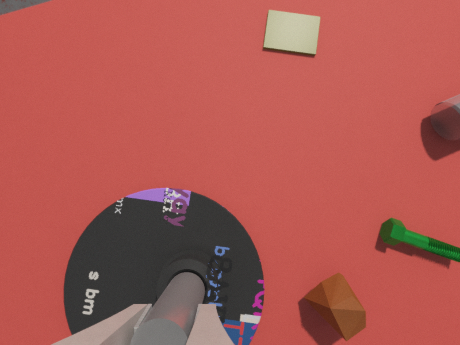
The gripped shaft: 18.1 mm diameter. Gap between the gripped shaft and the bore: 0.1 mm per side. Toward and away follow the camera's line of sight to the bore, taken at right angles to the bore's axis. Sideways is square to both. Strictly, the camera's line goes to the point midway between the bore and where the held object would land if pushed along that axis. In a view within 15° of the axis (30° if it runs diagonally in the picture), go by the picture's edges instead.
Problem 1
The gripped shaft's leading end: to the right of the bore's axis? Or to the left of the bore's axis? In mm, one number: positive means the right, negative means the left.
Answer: 0.0
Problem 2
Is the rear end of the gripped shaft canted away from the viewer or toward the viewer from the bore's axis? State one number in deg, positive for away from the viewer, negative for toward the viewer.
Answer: 0
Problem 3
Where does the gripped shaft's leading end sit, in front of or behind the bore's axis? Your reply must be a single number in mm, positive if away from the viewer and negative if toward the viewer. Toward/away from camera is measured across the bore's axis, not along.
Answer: 0.1
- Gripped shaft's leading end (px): (186, 291)
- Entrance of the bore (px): (186, 290)
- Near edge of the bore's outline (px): (194, 273)
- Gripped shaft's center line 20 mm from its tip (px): (179, 307)
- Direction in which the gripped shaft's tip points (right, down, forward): [0.00, 0.09, 1.00]
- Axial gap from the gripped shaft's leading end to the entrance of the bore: 1.0 mm
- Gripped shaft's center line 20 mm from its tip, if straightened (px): (179, 307)
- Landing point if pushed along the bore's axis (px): (186, 290)
